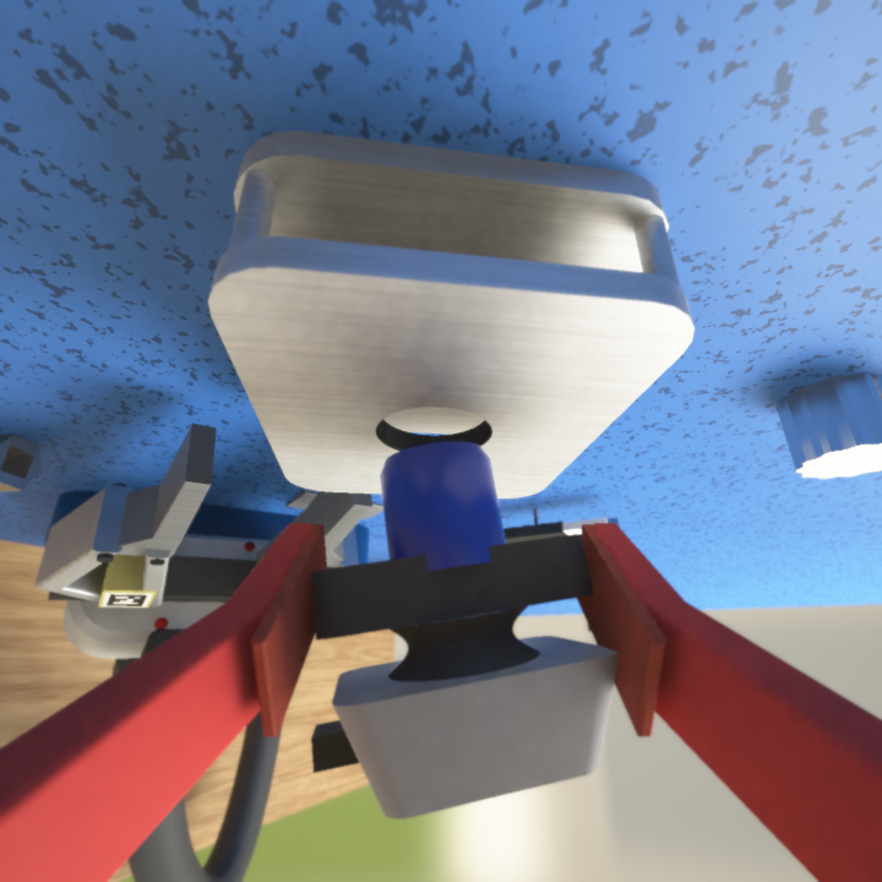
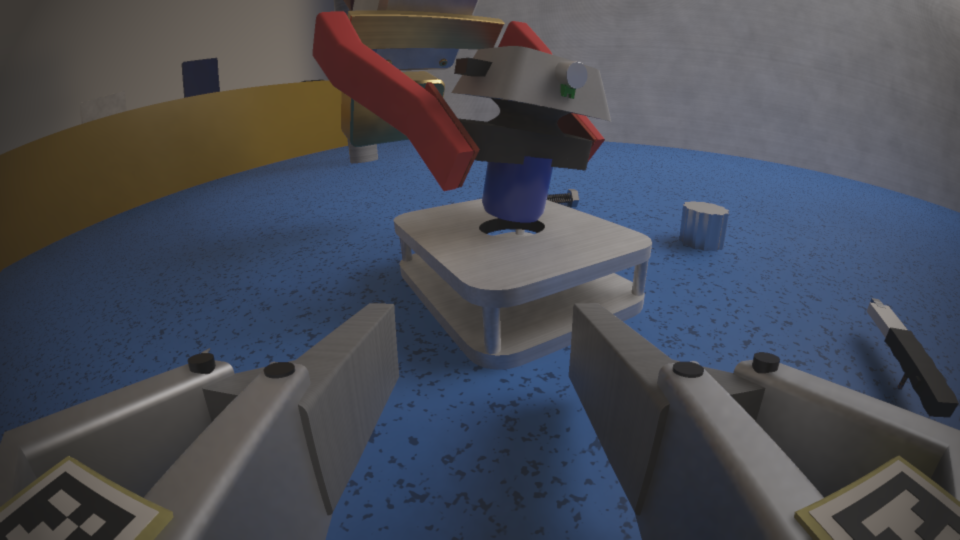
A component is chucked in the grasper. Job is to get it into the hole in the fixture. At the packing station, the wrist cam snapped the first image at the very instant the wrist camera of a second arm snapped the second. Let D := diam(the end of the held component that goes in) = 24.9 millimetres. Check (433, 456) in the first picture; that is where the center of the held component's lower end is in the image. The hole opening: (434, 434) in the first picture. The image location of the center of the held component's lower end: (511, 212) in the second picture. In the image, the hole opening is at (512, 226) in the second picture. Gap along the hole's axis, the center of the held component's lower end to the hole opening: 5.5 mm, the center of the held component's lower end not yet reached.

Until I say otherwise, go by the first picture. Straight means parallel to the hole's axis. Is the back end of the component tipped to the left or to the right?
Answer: right
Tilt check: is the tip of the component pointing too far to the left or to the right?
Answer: left
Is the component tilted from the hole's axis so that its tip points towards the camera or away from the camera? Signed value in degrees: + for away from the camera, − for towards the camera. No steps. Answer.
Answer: -7.5
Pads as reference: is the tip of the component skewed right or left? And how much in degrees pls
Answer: Left, 8.4 degrees
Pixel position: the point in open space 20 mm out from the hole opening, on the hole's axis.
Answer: (433, 519)
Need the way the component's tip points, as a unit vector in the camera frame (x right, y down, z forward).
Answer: [-0.15, -0.95, 0.28]
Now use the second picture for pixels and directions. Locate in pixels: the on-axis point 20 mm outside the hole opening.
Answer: (510, 177)
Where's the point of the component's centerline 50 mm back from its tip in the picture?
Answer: (533, 87)
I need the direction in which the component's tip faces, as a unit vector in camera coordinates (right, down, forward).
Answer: [-0.14, 0.89, 0.43]
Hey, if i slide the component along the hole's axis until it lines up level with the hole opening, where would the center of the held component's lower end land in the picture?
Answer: (511, 226)
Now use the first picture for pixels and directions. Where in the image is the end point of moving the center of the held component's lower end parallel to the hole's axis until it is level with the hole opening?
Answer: (433, 434)
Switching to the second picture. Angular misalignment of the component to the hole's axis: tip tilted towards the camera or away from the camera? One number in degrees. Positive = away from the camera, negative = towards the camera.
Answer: 0.5
